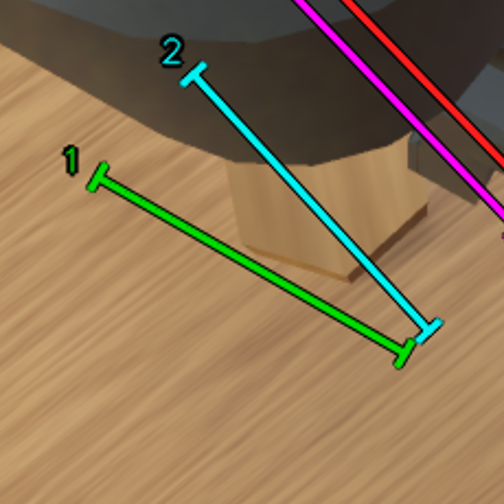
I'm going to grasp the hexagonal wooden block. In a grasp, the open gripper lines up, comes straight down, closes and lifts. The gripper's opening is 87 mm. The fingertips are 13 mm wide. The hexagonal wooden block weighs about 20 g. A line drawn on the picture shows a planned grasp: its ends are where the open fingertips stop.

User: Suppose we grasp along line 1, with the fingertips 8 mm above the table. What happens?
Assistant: A finger catches its edge, and pushes it aside.
